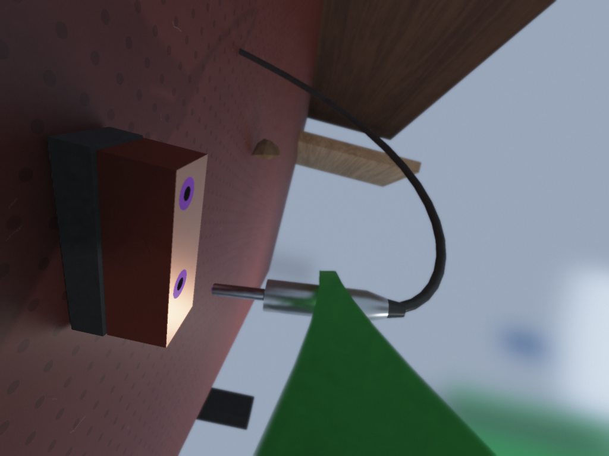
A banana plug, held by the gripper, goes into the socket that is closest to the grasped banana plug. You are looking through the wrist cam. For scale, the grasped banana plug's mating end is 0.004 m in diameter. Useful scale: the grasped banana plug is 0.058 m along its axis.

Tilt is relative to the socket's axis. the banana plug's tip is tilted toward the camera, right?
no

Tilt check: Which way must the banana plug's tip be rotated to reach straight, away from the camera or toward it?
The tip must be rotated 4° toward the camera.

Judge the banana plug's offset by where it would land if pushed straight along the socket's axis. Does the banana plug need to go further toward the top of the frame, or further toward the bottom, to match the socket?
Further toward the bottom

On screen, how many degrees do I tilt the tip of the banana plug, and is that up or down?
7°, up

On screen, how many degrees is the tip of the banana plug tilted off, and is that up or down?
7°, down
